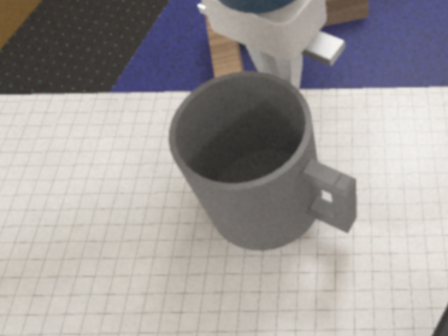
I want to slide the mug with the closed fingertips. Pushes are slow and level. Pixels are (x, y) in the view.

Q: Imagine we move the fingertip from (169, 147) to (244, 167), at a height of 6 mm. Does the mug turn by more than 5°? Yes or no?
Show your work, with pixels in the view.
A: In the view, it goes mostly right.
The center of mass is at (265, 174). Projected to the push's height, it's at (272, 196).
The push's line passes above the center of mass.
Pushing right, above the center of mass, turns it clockwise.
Answer: Yes
